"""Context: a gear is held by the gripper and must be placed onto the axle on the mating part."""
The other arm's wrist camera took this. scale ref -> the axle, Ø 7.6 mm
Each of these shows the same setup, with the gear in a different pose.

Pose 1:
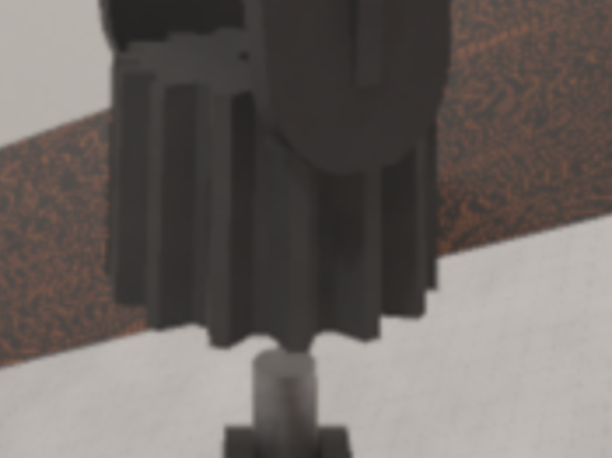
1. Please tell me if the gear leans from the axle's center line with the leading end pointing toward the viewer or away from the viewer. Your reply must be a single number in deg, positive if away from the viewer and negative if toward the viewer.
0
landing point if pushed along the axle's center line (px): [271, 374]

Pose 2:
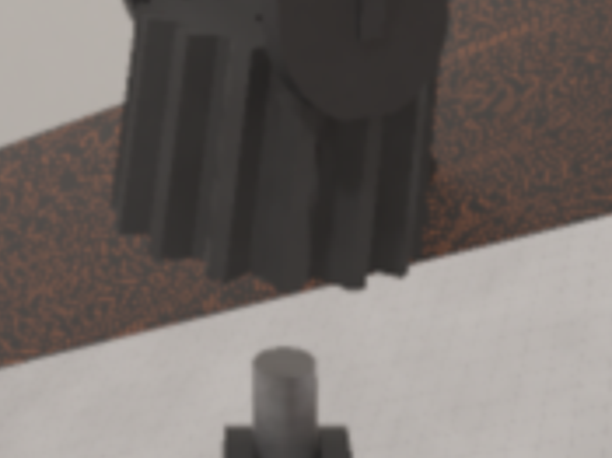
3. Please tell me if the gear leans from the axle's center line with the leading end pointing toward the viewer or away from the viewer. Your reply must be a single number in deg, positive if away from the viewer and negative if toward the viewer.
1
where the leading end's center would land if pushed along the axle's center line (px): [265, 345]

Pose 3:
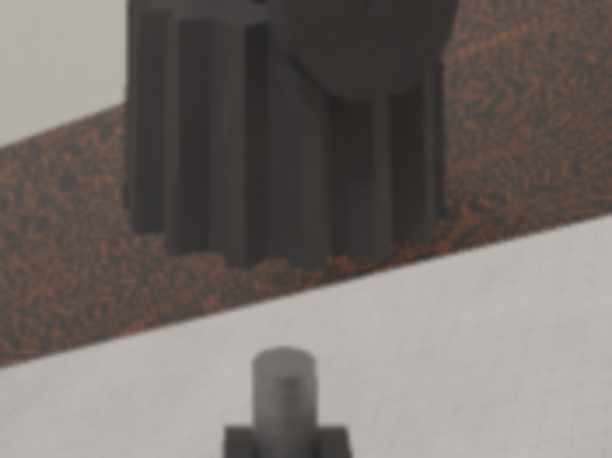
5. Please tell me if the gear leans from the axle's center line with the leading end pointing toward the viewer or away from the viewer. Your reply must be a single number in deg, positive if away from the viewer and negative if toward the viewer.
0
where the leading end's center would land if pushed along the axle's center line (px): [284, 361]

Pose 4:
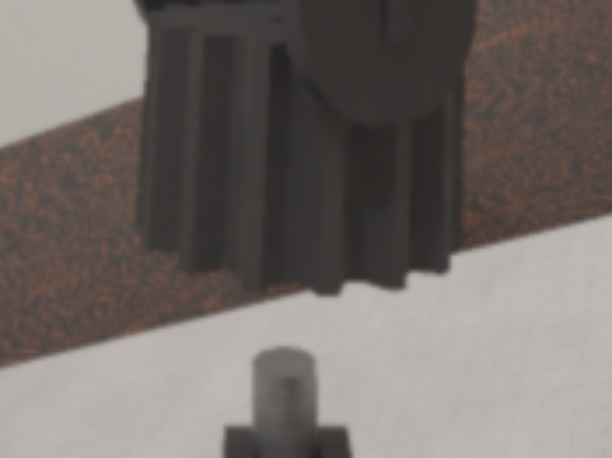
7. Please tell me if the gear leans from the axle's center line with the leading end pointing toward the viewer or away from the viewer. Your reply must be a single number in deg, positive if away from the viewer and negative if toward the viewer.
-2
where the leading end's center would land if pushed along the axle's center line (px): [298, 364]

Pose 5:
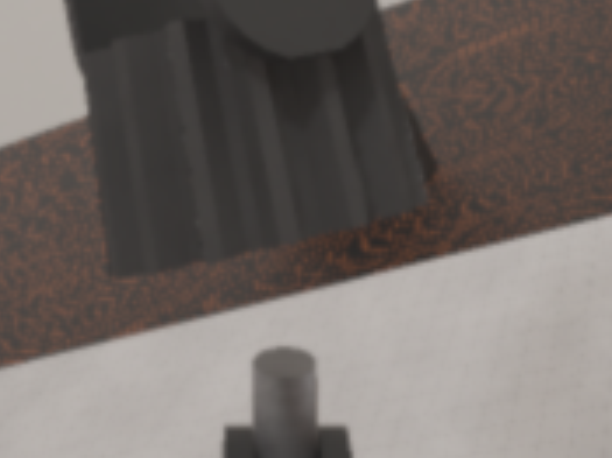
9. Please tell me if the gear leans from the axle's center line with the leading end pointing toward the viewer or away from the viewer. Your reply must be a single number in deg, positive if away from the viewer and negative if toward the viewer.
-16
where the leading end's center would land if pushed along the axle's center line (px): [270, 366]

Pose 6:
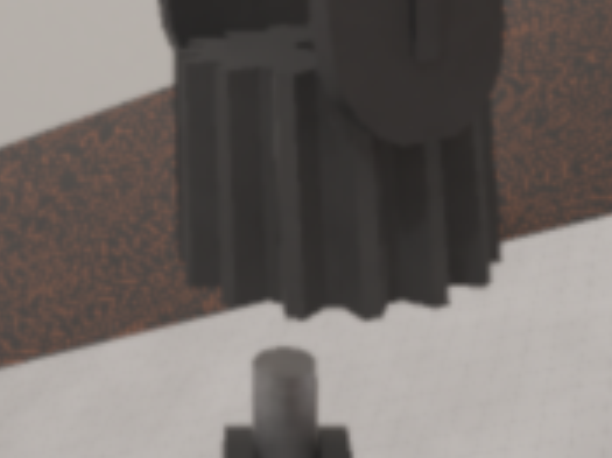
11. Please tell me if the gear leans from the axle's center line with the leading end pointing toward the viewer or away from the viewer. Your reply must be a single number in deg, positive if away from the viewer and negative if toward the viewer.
-2
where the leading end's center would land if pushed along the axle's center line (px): [339, 358]
